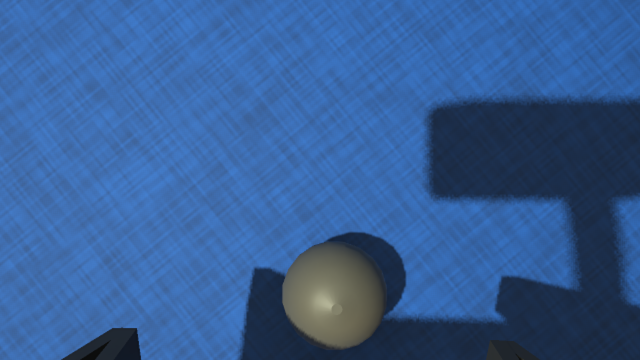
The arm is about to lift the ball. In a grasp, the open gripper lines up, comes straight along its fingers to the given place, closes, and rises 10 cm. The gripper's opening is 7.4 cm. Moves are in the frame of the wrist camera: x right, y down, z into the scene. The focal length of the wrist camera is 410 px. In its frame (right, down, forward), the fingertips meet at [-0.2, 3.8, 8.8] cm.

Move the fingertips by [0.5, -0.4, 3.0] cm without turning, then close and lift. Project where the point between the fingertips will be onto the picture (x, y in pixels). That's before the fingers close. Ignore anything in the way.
[333, 298]

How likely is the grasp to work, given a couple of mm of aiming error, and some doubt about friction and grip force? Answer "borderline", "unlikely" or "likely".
likely

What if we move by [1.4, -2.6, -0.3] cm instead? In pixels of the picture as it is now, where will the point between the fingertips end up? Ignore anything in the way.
[380, 234]

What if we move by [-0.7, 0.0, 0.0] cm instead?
[279, 356]
